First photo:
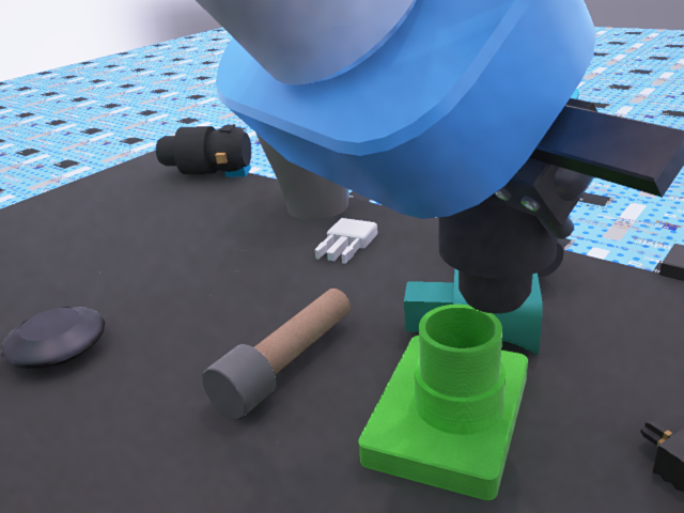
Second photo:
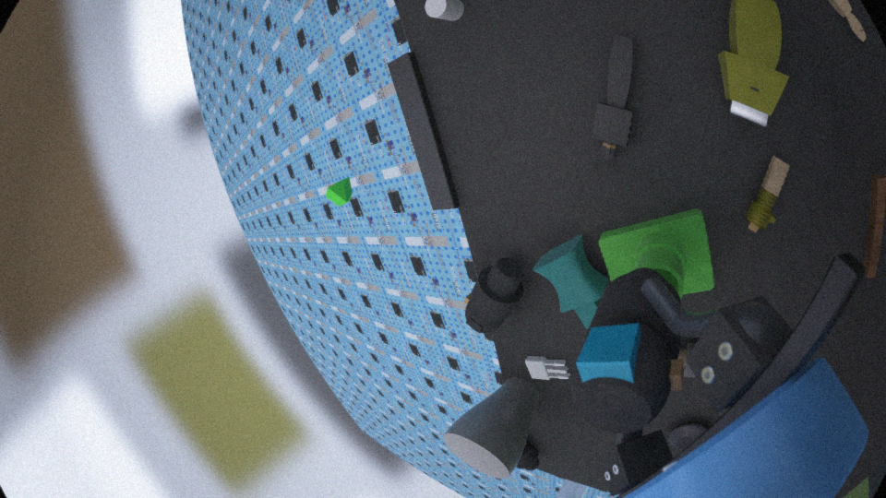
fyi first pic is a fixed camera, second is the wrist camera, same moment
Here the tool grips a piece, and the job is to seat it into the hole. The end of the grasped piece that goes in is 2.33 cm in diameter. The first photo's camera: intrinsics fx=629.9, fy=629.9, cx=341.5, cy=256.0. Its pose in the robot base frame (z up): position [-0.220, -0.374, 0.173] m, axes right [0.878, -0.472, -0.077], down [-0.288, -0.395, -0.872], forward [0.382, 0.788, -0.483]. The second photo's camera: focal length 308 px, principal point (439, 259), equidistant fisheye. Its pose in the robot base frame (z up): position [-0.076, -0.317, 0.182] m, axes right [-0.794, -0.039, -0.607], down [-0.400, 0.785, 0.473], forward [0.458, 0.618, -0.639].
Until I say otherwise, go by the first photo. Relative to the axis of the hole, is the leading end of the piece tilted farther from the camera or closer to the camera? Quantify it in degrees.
0 deg
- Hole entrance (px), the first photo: (460, 326)
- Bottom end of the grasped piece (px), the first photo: (494, 297)
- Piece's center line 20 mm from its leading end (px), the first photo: (496, 243)
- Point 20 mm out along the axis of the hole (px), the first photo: (461, 276)
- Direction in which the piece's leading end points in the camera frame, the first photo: [0.08, 0.87, 0.48]
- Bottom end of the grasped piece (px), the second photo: (645, 286)
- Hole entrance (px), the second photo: (657, 289)
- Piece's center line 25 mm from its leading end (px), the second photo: (638, 320)
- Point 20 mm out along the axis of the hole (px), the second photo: (653, 314)
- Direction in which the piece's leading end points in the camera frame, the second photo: [0.61, -0.47, 0.64]
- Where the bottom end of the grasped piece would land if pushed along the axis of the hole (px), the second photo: (647, 272)
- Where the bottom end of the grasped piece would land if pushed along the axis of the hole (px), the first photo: (492, 326)
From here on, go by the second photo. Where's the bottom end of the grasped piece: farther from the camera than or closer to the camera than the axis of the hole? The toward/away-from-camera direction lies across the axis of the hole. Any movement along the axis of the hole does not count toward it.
Closer
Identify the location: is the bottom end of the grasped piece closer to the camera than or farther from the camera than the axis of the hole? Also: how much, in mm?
8.8 mm closer
